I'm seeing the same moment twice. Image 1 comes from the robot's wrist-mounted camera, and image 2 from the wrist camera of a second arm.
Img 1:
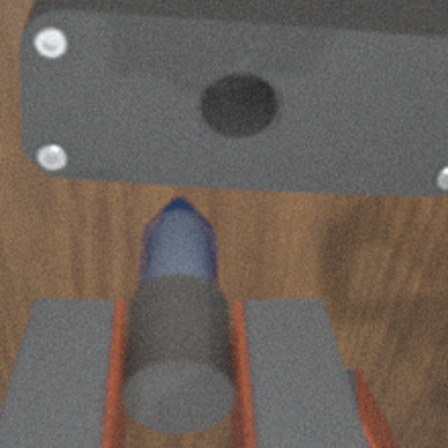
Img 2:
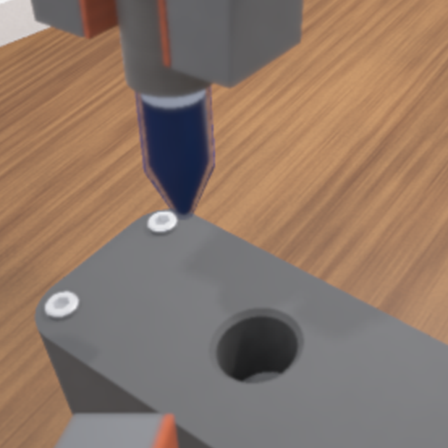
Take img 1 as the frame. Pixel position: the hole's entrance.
[239, 110]
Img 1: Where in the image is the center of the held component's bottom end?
[178, 203]
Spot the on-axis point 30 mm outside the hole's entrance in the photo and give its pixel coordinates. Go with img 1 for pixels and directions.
[253, 231]
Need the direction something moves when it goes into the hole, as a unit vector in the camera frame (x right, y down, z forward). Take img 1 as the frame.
[0.00, -0.50, 0.87]
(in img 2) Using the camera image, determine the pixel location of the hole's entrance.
[256, 344]
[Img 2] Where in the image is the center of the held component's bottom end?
[184, 214]
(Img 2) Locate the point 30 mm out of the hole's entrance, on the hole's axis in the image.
[235, 209]
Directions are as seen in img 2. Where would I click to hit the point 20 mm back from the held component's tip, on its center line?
[173, 97]
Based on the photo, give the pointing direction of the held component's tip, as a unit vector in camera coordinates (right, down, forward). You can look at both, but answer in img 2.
[-0.06, 0.84, 0.54]
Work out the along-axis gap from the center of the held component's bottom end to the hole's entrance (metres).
0.0241 m
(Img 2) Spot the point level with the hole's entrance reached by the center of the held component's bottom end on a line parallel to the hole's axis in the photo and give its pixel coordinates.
[205, 319]
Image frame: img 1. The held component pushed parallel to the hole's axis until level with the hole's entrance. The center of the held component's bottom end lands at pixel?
[178, 109]
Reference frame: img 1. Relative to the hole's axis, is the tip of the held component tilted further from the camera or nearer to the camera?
further
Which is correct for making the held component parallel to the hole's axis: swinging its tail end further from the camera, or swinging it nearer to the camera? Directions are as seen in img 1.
further
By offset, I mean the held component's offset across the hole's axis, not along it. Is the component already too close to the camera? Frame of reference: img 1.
Yes
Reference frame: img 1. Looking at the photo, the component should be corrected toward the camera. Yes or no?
No
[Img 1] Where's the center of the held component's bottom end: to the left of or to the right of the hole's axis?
left
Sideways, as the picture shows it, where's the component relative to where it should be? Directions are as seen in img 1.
Too far left
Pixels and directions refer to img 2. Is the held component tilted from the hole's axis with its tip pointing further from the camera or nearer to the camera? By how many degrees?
nearer, 5°
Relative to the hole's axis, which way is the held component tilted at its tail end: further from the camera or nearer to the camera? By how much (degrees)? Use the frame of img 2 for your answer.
further, 5°
